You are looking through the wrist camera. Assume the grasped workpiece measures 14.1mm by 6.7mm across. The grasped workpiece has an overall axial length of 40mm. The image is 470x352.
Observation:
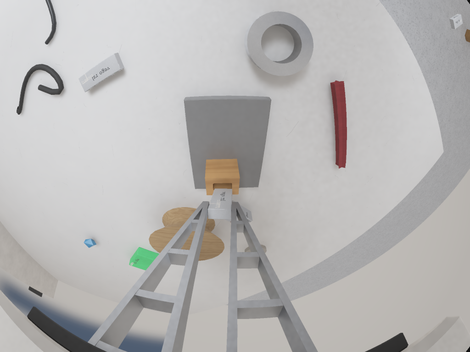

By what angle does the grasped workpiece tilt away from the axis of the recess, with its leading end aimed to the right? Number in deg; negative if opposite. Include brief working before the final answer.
Leading end at (223, 192)
30 mm back along its center line: (220, 207)
If it were straight, that would be at (224, 224)
The difference has a component of 3.4 px to the left
At about 1.51 px/mm, that's 3.4 / 1.51 = 2.3 mm
Its rear end leans asin(2.3 / 30) = 4° that way, so its leading end points to the right
Answer: +4

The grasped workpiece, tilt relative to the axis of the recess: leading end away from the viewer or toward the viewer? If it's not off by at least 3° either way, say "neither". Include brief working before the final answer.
If it were straight, the grasped workpiece would be seen about 46° from end-on
It's seen about 19° from end-on
Its rear end leans 46 - 19 = 27° toward the viewer, so its leading end points away from the viewer
Answer: away

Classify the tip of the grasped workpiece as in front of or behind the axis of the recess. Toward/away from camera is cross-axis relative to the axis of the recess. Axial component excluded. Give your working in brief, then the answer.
Leading end at (223, 192), recess at (222, 186)
Gap along the axis ≈ 3.4 mm
Pushed straight in, it lands at (223, 189)
Its miss has a component of 2.8 px away from the viewer
Scale that way ≈ 0.88 px/mm
Offset = 2.8 / 0.88 = 3.2 mm
Answer: behind

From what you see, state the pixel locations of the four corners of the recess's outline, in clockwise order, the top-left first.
(212, 183), (232, 182), (231, 189), (213, 190)

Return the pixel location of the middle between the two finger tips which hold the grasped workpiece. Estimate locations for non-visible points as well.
(220, 204)

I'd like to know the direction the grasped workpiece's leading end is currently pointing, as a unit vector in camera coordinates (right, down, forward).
[0.02, -0.23, 0.97]

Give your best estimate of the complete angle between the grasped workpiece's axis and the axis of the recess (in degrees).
28
